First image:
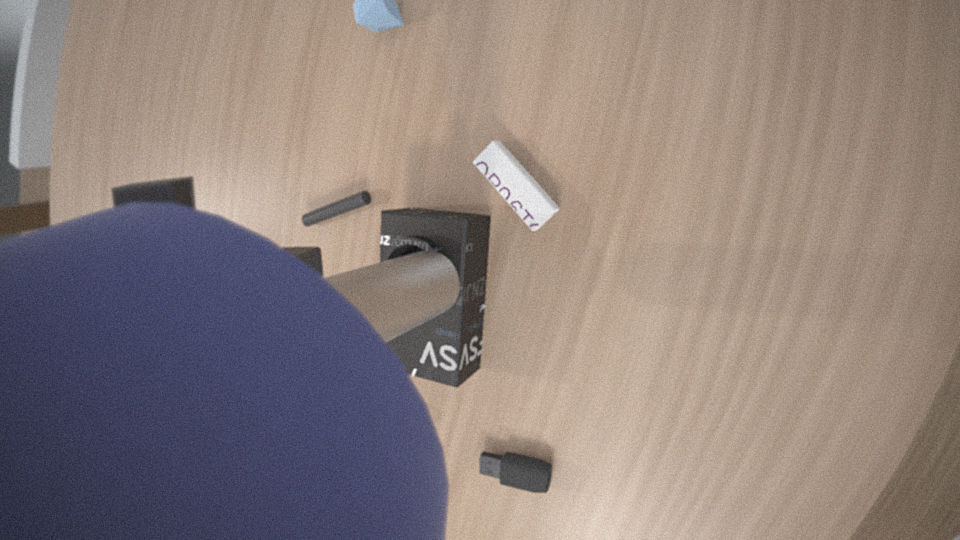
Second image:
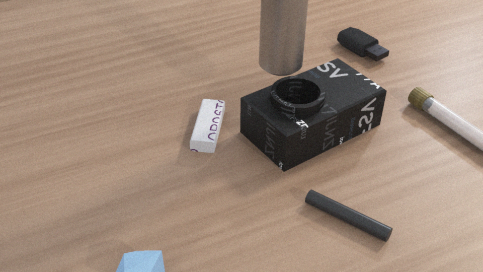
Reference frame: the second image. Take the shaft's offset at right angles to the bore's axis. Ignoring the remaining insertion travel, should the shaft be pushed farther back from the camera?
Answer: No.
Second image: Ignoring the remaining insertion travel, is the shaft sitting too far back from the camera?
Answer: Yes.
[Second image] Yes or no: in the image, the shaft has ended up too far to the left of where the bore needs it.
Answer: Yes
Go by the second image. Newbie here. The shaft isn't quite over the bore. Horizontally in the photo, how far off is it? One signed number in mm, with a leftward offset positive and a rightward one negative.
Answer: +10.6 mm
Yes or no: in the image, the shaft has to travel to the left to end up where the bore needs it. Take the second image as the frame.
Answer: No
